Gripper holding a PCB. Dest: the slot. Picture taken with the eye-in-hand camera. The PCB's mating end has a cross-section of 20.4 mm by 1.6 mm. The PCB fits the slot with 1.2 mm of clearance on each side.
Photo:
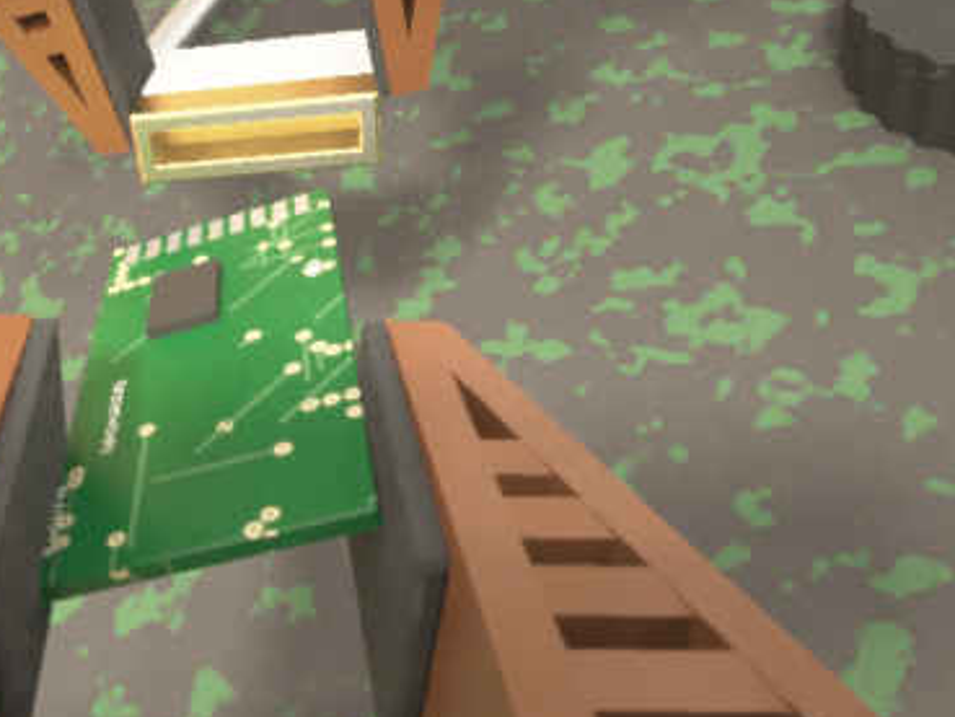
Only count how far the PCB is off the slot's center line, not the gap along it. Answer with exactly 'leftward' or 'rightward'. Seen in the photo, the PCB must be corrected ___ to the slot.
rightward
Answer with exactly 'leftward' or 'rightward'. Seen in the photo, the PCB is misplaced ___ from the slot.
leftward
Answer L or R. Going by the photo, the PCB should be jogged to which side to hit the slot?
R
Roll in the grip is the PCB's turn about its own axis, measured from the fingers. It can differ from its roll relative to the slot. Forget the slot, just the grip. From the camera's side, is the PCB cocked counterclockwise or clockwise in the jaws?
counterclockwise
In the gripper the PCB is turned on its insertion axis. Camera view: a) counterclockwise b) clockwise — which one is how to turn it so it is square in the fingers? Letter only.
b
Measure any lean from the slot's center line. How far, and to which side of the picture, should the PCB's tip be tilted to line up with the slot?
5° to the right
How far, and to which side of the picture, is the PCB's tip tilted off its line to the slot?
5° to the left
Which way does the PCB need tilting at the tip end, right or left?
Right
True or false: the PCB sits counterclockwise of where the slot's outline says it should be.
True.
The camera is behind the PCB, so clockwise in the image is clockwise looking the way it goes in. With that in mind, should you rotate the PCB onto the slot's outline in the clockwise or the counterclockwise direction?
Rotate it in the clockwise direction.
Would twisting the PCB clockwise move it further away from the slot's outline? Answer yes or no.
No
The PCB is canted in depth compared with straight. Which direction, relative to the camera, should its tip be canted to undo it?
Toward the camera
